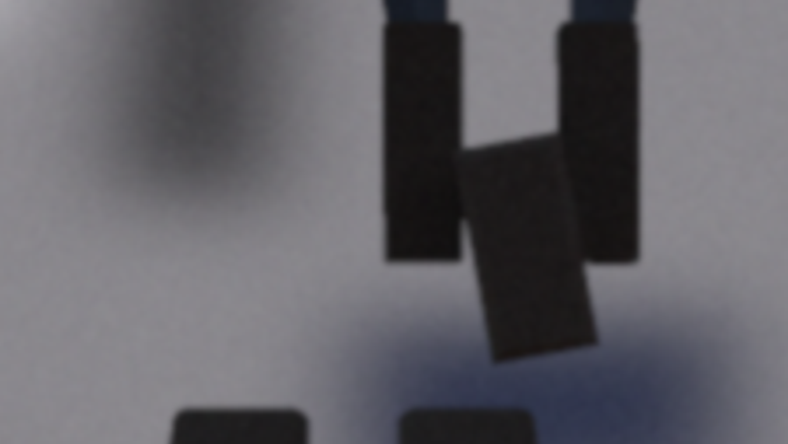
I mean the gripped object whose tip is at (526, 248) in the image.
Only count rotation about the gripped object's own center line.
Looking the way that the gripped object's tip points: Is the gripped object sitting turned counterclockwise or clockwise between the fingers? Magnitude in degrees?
11° clockwise
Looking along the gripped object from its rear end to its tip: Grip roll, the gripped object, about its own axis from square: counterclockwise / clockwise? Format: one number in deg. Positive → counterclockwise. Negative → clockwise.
-11
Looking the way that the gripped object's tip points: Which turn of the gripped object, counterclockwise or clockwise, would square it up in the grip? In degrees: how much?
11° counterclockwise
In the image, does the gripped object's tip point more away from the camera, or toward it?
Toward
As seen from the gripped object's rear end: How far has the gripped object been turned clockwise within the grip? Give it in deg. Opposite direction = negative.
11
